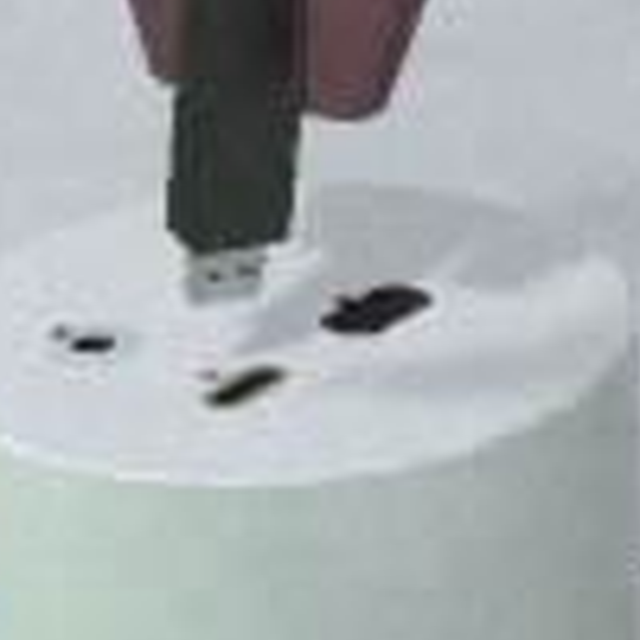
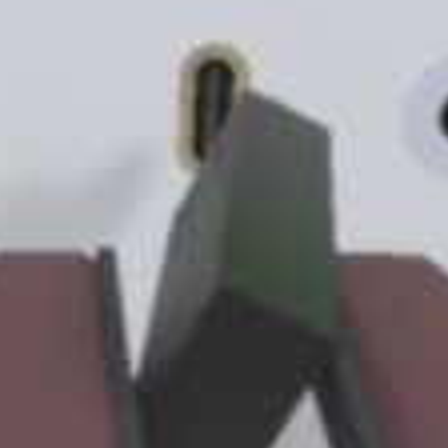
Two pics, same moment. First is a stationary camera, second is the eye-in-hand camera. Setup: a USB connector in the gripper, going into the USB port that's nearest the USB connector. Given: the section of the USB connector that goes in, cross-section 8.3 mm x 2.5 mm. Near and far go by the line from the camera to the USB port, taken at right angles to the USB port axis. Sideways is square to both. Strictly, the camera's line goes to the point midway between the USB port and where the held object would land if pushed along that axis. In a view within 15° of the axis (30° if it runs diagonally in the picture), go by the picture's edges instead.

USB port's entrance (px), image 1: (245, 387)
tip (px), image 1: (222, 296)
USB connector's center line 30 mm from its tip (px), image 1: (243, 29)
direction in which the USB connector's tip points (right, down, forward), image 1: [-0.08, 0.88, 0.47]
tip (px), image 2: (253, 145)
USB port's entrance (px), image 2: (212, 112)
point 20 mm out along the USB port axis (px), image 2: (241, 189)
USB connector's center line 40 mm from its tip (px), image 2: (227, 389)
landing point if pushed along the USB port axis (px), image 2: (238, 111)
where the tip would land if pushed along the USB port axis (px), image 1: (228, 383)
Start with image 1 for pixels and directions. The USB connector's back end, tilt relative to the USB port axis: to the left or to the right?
right
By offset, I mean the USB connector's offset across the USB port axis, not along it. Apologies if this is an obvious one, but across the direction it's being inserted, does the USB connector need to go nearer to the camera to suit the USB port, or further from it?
nearer
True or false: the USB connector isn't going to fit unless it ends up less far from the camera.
True
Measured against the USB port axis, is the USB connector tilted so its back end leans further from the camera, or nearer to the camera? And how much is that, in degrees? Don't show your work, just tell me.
nearer, 4 deg
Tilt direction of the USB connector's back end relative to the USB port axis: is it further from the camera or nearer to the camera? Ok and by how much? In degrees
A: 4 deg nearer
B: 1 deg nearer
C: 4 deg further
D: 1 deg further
A
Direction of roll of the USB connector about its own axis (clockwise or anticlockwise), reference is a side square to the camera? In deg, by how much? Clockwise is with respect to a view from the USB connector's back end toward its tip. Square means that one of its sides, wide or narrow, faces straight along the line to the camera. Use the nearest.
Hard to tell from this view: somewhere between 18 deg anticlockwise and 55 deg anticlockwise. A closer look or another angle would help.
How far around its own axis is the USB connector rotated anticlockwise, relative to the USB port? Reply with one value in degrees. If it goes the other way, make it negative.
-24
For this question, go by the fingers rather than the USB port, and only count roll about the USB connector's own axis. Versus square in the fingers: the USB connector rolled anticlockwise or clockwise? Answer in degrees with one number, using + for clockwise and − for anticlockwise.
24
